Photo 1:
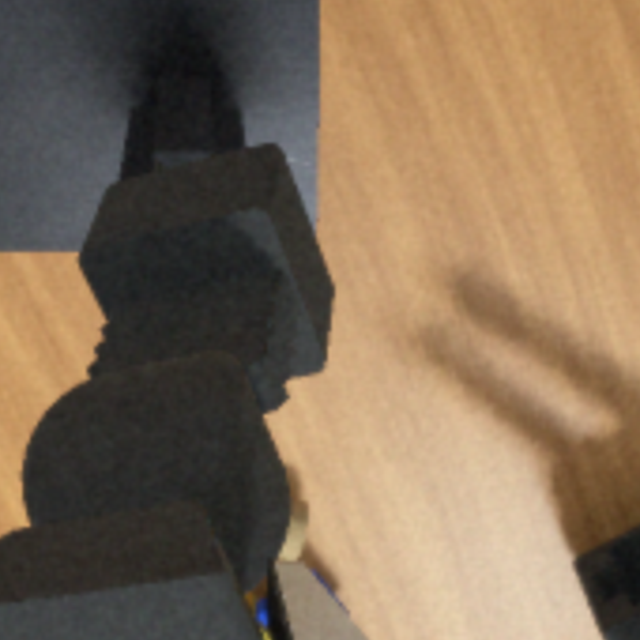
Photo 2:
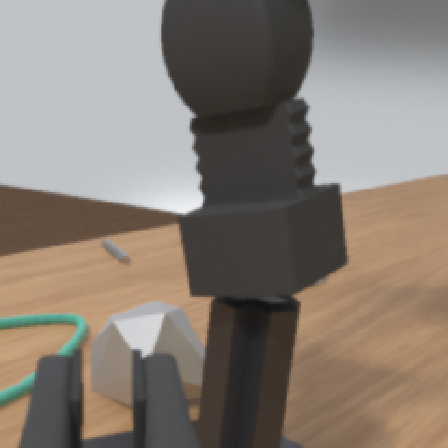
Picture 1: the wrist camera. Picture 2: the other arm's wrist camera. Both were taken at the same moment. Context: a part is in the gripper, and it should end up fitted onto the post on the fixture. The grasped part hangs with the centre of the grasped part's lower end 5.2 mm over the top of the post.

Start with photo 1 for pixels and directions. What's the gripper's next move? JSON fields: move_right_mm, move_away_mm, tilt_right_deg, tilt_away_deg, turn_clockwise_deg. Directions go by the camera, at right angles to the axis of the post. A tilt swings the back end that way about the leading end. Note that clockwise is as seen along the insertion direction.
{"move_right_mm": -6.1, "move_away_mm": -1.9, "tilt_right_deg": 9, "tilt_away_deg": -12, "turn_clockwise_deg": 19}

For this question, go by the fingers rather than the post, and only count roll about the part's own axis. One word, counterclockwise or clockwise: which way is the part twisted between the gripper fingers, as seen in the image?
counterclockwise

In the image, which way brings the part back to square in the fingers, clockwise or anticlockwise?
clockwise

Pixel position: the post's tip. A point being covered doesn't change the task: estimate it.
[184, 219]

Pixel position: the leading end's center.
[221, 241]

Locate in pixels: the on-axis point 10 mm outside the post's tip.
[183, 240]

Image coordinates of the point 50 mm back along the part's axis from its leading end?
[171, 436]

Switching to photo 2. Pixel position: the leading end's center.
[269, 279]

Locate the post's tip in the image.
[256, 293]

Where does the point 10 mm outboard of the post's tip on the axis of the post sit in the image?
[261, 256]

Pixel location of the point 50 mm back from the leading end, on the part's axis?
[242, 78]

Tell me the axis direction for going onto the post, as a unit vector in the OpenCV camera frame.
[-0.06, 0.94, 0.33]

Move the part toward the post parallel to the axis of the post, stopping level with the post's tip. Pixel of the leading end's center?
[266, 299]

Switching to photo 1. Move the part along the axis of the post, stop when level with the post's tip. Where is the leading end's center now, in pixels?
[220, 230]

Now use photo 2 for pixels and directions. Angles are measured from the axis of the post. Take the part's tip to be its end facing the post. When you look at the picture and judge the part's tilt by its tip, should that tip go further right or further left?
The tip should go further left.

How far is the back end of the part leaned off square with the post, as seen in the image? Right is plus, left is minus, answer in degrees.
-14°
